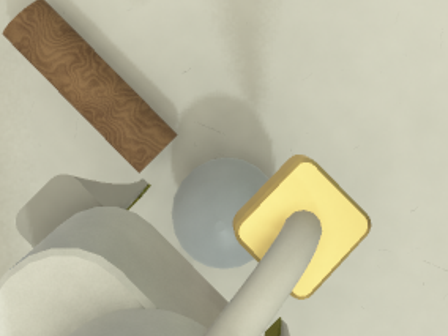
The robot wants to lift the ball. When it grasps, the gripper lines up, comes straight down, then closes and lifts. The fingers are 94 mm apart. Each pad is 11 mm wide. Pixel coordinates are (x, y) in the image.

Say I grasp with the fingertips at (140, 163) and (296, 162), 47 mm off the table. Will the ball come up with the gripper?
No.
